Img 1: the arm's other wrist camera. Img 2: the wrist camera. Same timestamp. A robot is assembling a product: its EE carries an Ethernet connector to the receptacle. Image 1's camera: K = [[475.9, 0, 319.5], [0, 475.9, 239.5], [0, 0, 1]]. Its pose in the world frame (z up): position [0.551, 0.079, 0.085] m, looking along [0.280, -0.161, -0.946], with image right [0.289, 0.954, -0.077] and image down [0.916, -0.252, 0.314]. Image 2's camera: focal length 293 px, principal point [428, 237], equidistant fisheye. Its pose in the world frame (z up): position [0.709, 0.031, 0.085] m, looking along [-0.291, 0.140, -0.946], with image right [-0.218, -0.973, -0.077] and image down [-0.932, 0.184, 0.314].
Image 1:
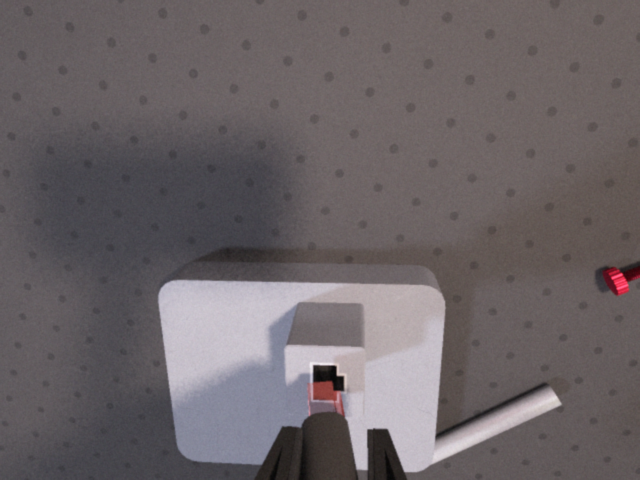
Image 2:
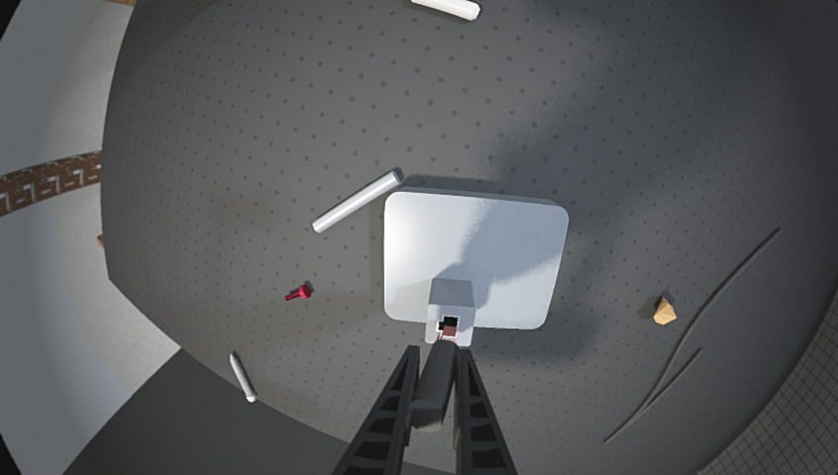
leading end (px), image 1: [320, 399]
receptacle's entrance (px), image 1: [324, 382]
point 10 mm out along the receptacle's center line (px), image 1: [322, 405]
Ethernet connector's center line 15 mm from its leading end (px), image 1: [325, 440]
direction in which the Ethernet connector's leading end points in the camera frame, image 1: [-0.08, -0.36, 0.93]
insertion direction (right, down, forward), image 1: [0.08, -0.31, 0.95]
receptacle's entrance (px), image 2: [449, 326]
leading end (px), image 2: [451, 336]
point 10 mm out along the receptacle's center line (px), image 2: [449, 339]
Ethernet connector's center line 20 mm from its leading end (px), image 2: [442, 363]
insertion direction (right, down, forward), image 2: [0.08, -0.31, 0.95]
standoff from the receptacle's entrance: 0.0078 m
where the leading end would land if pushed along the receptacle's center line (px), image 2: [451, 327]
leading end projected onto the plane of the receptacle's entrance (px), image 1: [322, 382]
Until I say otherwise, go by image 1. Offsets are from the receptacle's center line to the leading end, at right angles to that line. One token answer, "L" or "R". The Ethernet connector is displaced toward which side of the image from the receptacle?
L
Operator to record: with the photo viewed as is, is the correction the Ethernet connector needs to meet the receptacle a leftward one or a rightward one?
Rightward
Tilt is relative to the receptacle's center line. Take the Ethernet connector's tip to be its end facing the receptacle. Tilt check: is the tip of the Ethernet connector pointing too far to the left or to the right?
left
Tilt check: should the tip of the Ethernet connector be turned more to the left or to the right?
right
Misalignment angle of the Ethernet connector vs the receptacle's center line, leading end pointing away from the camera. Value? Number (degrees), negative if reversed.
-2
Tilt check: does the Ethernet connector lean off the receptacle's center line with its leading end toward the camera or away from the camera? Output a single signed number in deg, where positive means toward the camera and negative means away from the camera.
+2
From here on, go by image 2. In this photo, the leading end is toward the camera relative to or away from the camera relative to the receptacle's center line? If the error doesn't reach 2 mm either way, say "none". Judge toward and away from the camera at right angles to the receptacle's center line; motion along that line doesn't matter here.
none
